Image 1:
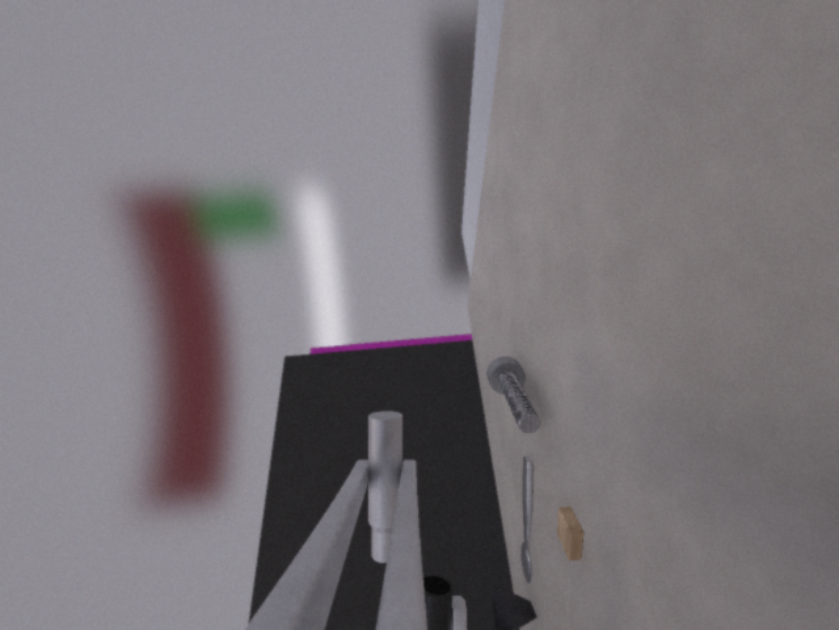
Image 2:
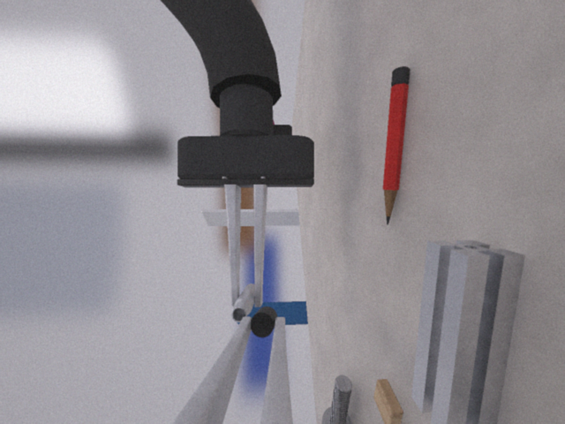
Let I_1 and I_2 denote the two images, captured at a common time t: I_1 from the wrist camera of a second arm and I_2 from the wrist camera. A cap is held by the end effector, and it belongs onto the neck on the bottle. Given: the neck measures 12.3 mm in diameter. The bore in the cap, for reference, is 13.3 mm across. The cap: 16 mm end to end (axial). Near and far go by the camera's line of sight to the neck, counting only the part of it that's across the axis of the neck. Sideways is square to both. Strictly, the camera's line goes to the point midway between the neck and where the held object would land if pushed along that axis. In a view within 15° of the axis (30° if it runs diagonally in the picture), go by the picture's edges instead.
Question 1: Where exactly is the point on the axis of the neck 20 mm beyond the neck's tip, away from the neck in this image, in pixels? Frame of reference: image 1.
(385, 598)
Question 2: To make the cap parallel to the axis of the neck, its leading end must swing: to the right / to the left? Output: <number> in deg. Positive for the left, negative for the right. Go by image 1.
7.0
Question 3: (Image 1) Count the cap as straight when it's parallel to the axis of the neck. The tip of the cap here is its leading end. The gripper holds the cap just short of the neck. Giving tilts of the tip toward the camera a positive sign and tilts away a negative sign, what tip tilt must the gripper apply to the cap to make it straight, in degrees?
+5.5°
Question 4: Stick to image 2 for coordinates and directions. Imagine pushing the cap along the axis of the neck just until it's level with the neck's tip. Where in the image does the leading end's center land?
(268, 311)
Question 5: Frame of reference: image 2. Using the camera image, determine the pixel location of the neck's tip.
(239, 314)
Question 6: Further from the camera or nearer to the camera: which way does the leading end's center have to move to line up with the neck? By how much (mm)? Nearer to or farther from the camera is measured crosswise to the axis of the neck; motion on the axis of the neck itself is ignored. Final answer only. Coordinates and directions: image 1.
further, 3 mm
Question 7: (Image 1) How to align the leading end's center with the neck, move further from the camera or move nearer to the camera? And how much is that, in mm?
further, 3 mm
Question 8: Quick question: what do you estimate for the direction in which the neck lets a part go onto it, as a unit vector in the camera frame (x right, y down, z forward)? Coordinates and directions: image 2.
[0.02, 0.02, 1.00]
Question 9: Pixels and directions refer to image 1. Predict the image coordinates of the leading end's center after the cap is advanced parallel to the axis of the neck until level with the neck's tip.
(435, 557)
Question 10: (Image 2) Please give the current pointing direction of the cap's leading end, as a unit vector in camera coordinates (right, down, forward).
[0.13, 0.12, 0.98]
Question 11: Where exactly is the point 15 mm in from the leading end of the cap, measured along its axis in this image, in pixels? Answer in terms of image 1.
(431, 621)
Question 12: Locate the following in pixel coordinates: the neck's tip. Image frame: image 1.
(385, 554)
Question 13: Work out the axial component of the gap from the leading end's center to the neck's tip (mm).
12 mm
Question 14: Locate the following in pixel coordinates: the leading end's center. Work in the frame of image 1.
(435, 585)
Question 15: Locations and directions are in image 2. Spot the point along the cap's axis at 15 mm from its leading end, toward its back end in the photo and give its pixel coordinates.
(262, 324)
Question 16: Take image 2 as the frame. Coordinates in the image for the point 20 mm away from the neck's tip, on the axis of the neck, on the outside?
(233, 325)
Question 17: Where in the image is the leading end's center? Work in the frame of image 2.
(266, 317)
